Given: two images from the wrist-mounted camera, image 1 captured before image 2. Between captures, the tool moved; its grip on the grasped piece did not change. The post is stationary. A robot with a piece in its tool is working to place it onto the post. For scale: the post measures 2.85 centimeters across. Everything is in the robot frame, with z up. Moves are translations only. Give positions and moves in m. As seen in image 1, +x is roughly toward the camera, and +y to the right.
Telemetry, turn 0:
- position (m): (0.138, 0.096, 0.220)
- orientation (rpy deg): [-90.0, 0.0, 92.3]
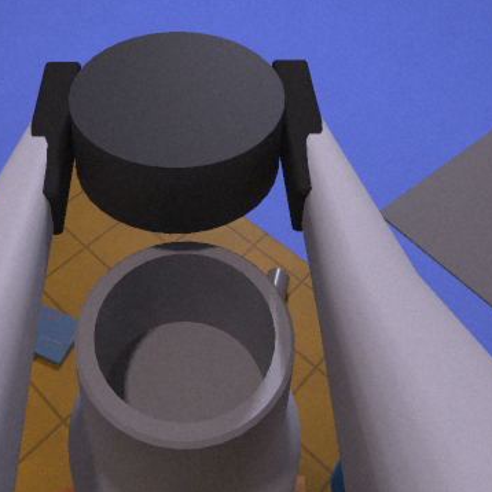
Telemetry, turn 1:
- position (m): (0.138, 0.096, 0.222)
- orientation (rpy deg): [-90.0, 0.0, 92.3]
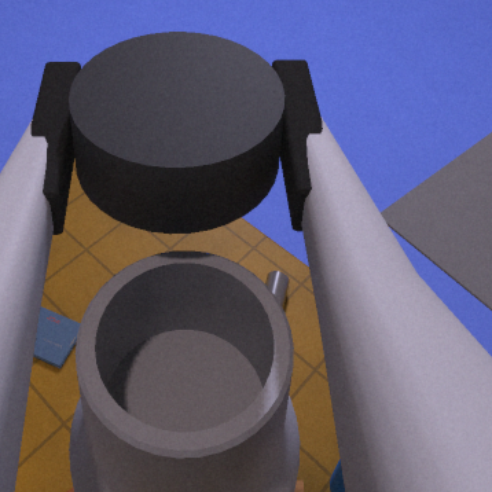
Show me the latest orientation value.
[-90.0, 0.0, 92.3]
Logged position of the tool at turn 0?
(0.138, 0.096, 0.220)
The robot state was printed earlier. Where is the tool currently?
(0.138, 0.096, 0.222)
